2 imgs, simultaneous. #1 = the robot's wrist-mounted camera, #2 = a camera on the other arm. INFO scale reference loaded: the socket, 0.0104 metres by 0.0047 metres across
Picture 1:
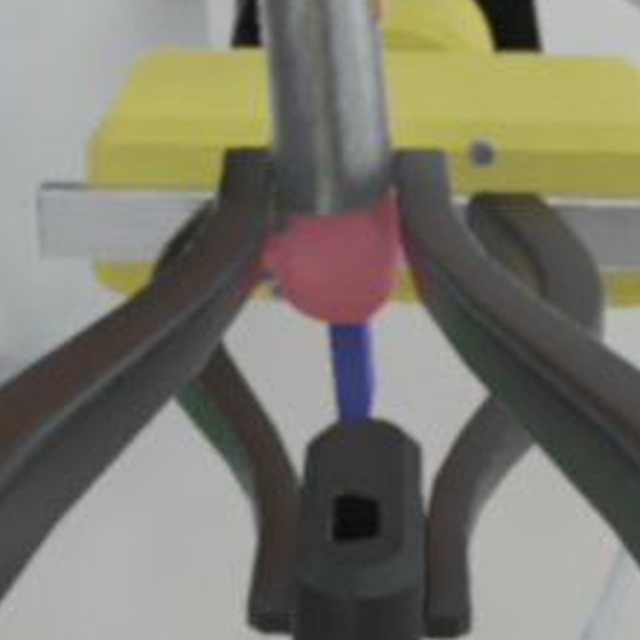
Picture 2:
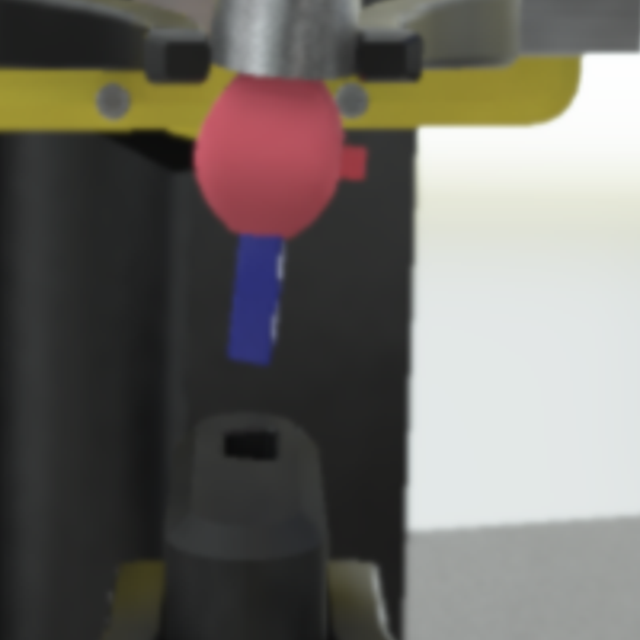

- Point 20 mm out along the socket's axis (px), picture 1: [357, 336]
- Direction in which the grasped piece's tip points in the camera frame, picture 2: [-0.10, 0.95, 0.31]
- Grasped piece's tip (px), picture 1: [357, 401]
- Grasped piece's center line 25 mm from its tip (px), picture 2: [281, 55]
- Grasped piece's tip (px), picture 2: [251, 351]
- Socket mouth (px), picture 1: [355, 515]
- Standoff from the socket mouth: 10.0 mm
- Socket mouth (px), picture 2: [249, 443]
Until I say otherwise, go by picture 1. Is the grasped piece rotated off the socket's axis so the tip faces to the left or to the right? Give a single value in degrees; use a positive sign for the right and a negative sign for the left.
5.7
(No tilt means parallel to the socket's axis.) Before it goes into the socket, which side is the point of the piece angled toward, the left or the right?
It's angled toward the right.
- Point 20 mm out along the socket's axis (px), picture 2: [250, 223]
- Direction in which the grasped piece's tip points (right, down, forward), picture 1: [0.10, 0.94, 0.32]
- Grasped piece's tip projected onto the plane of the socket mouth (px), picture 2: [251, 462]
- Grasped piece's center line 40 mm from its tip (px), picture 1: [320, 29]
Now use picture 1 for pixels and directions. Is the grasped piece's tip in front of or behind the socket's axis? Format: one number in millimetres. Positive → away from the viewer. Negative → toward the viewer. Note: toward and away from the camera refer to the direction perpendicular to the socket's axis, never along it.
6.0
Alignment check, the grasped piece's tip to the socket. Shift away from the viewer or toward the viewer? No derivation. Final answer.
Toward
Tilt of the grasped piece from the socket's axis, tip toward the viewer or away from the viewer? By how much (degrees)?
Away, 0.4°
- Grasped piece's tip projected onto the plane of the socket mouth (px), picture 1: [356, 487]
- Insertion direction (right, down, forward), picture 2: [0.00, 0.95, 0.32]
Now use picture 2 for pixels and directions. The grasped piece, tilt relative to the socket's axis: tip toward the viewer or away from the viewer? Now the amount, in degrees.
Toward, 0.5°
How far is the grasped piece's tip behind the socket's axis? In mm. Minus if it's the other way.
-6.0
